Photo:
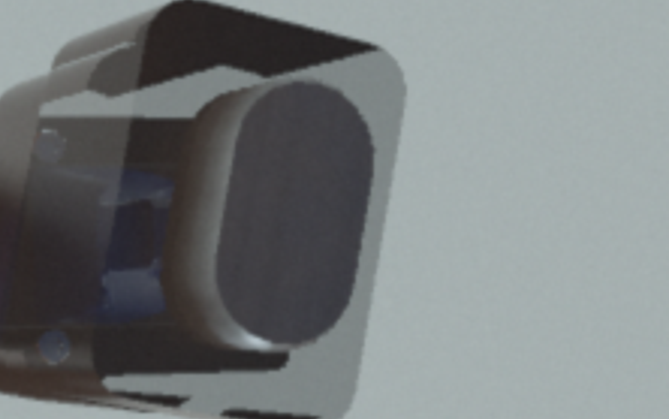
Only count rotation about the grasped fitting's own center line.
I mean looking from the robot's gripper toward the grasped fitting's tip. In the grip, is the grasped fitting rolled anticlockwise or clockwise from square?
anticlockwise
